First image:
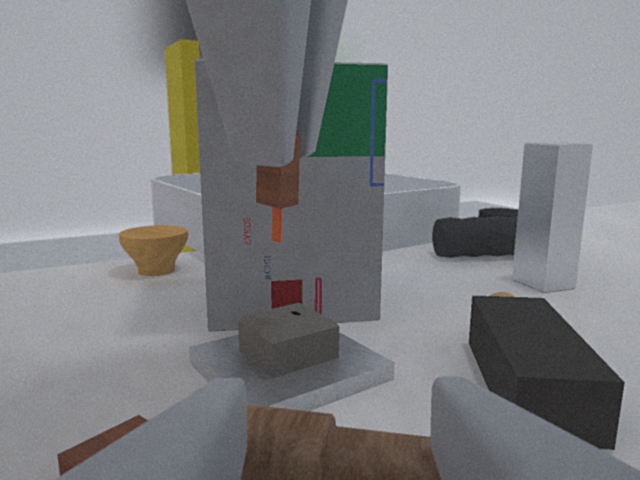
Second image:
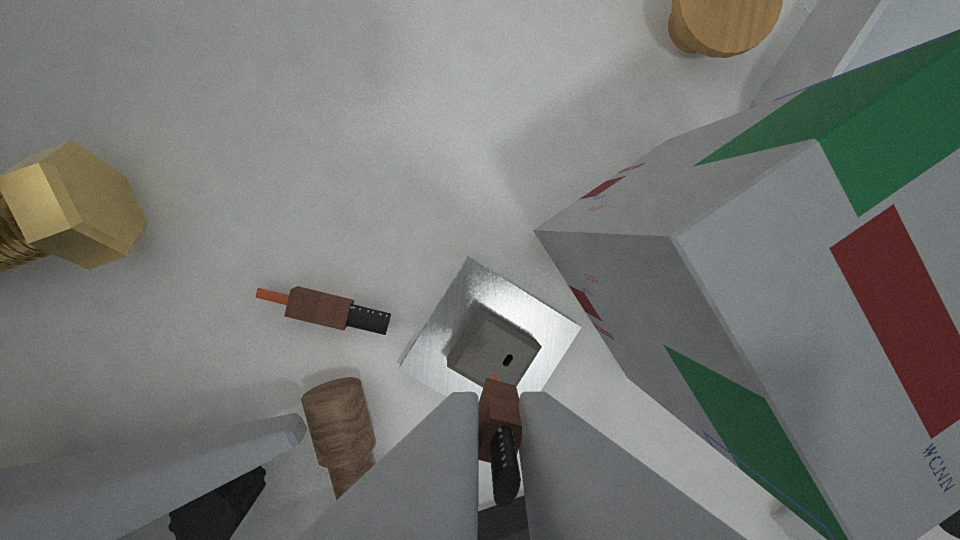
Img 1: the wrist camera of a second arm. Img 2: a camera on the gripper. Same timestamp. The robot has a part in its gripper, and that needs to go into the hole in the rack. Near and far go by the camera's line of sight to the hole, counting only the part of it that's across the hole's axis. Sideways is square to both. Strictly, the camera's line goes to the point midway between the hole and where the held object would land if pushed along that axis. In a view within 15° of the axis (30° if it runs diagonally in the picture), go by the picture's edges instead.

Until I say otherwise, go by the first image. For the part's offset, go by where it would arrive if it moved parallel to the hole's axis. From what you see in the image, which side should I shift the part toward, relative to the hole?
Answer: The right

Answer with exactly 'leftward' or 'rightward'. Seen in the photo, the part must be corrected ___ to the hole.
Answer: rightward

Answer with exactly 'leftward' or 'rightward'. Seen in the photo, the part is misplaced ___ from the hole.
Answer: leftward

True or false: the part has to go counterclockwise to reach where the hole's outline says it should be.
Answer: False.

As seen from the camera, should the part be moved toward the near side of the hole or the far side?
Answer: far

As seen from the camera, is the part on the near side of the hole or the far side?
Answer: near

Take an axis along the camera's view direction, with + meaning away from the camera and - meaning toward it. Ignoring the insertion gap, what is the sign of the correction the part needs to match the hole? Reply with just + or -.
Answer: +

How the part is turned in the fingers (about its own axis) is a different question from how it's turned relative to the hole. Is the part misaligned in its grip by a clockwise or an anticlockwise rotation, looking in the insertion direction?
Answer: Clockwise

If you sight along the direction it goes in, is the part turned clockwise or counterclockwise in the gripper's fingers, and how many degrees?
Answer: Clockwise, 17 degrees

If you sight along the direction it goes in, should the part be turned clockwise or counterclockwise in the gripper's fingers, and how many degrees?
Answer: Counterclockwise, 17 degrees

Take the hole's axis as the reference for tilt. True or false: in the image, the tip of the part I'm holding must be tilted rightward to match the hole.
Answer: True

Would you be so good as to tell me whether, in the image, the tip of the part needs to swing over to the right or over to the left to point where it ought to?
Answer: It needs to swing 2° over to the right.

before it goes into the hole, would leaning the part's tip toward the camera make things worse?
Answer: no

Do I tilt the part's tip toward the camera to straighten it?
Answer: Yes.

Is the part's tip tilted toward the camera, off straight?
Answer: No.
